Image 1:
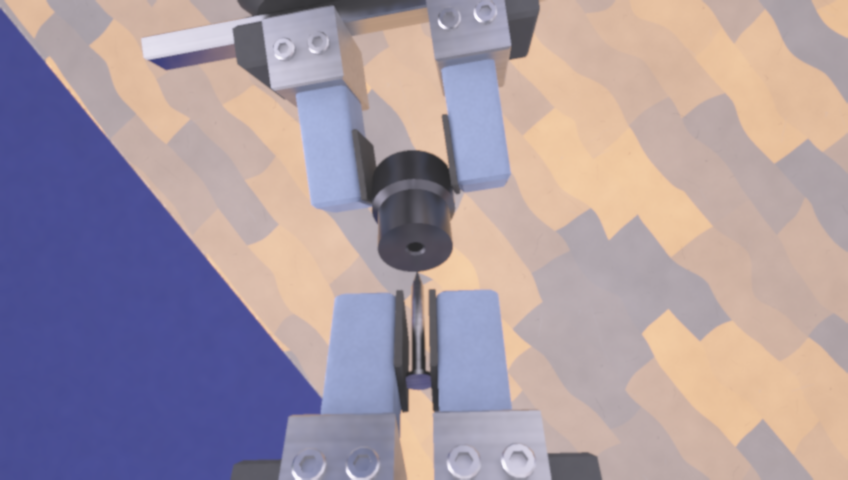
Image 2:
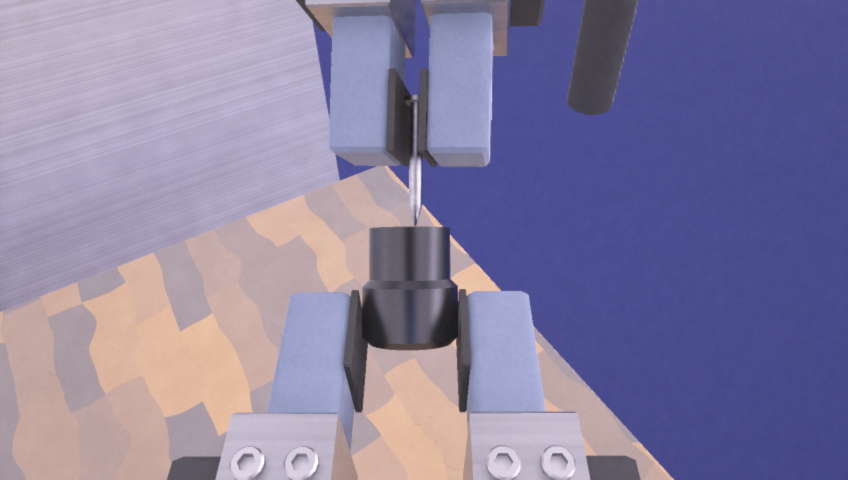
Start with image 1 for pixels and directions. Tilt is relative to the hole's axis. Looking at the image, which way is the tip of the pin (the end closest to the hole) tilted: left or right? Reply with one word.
right
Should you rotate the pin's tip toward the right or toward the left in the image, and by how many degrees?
Toward the left, 2°
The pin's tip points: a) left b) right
b
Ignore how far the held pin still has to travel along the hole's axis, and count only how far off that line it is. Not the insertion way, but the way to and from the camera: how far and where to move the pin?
7.6 mm closer to the camera
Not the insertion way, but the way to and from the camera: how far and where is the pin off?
7.6 mm too far from the camera
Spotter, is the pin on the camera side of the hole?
No
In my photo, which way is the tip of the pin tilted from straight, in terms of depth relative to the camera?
Away from the camera
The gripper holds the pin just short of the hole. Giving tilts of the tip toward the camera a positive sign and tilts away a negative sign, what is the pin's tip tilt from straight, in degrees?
-2°
